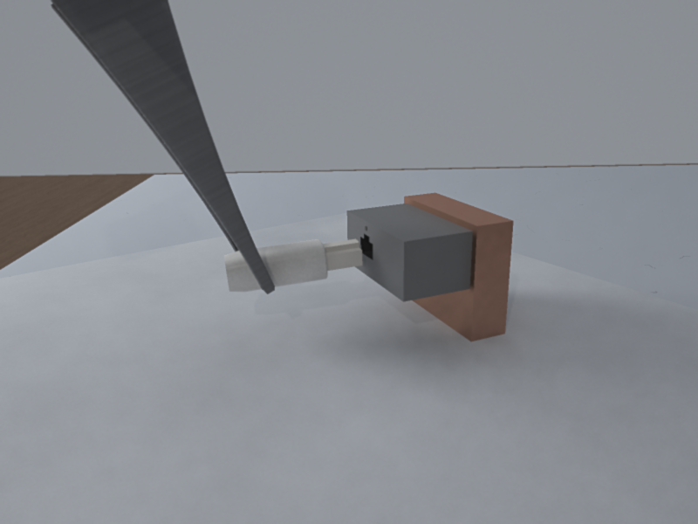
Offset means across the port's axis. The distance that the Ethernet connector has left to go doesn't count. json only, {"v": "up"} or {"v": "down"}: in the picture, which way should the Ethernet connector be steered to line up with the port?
{"v": "up"}
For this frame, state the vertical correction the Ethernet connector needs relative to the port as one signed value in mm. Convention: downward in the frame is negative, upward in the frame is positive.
+2 mm
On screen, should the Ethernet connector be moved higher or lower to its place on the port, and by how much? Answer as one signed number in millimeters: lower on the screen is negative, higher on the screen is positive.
+2 mm
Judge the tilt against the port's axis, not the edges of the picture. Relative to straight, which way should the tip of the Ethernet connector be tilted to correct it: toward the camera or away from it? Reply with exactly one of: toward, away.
away
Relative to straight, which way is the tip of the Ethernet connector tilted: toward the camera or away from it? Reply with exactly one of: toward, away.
toward
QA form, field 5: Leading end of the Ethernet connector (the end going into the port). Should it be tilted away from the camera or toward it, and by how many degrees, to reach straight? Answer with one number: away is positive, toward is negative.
11°
